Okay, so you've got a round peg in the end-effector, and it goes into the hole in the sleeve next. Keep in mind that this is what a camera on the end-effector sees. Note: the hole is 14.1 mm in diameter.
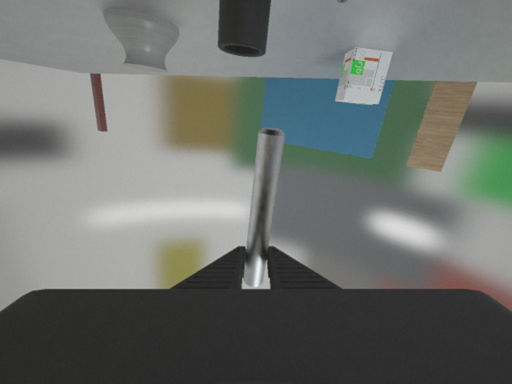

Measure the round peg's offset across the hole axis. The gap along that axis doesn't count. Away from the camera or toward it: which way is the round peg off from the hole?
toward
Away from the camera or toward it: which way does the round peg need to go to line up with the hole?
away
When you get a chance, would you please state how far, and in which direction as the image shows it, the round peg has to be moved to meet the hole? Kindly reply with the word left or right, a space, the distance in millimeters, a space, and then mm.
left 16.0 mm
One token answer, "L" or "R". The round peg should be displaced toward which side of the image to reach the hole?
L
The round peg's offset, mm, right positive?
16.0 mm
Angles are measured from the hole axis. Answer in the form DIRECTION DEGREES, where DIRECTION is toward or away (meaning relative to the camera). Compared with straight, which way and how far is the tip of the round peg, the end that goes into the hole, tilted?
toward 2
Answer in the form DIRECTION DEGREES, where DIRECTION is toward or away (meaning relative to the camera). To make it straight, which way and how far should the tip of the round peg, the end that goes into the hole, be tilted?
away 2
